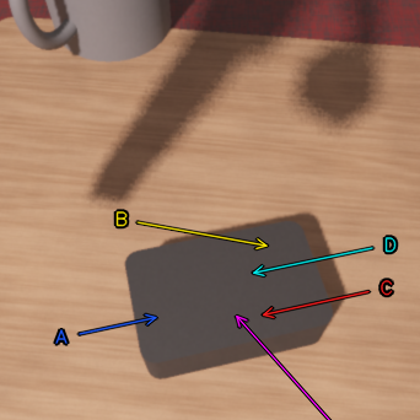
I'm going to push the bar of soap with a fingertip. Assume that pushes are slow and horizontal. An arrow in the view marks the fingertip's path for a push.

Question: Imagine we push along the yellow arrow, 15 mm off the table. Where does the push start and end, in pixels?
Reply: From (137, 222) to (266, 245)

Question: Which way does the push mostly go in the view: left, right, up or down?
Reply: right

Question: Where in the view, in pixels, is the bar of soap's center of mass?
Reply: (226, 298)

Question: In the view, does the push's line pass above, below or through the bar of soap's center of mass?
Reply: Above it

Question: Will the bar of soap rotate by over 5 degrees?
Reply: Yes
